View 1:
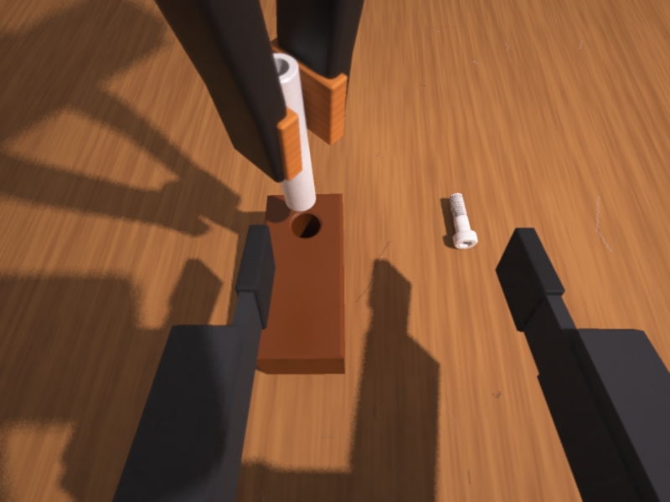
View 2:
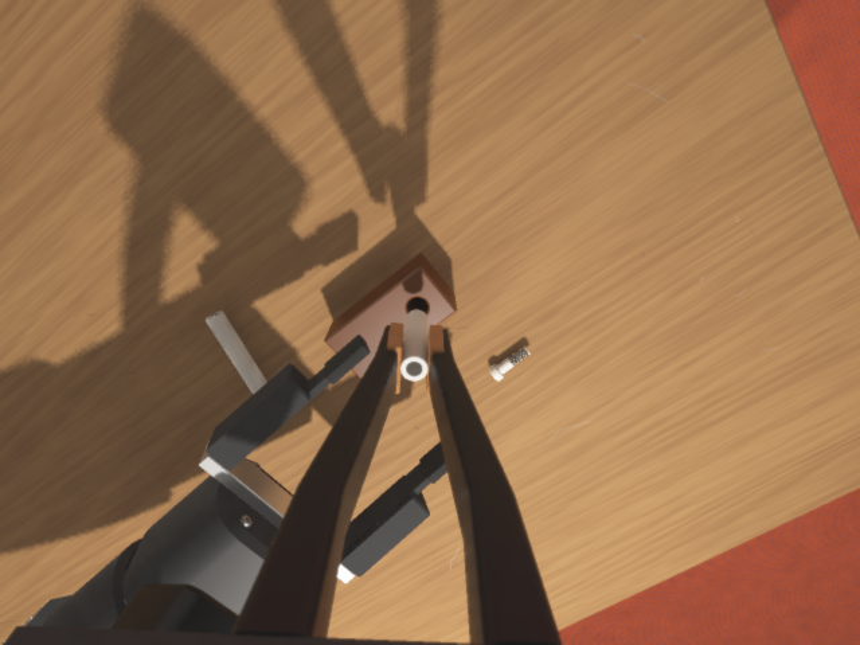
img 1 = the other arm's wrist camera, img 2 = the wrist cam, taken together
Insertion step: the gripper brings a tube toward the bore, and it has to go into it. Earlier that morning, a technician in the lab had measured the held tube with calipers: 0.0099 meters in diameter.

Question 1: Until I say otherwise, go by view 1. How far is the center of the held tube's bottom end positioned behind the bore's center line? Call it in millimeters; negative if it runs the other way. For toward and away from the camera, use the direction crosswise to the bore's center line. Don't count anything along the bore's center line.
0.0
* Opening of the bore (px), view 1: (305, 224)
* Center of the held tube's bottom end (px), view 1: (300, 198)
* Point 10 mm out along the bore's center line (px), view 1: (302, 208)
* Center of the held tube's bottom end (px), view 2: (416, 320)
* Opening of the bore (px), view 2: (417, 307)
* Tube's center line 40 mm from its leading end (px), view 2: (414, 359)
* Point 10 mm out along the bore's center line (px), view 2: (417, 315)
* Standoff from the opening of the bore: 15.9 mm
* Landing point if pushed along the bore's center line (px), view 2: (417, 307)
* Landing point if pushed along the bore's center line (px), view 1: (305, 224)
